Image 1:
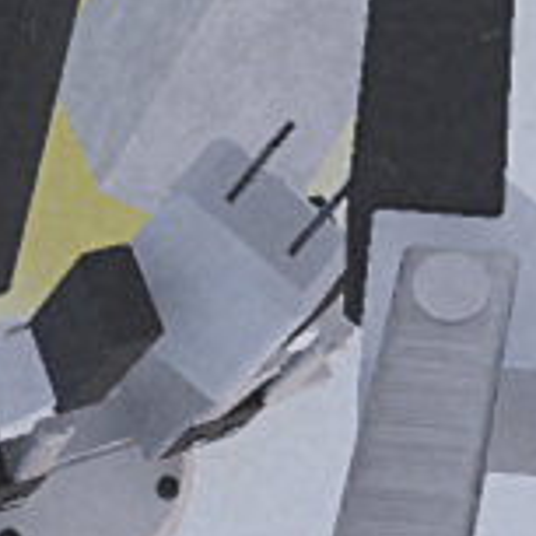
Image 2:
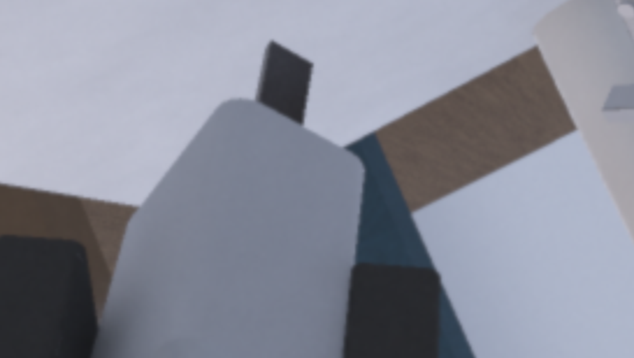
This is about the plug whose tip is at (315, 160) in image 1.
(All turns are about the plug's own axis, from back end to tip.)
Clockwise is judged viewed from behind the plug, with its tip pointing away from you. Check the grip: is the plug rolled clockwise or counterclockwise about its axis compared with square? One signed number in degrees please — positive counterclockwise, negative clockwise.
-31
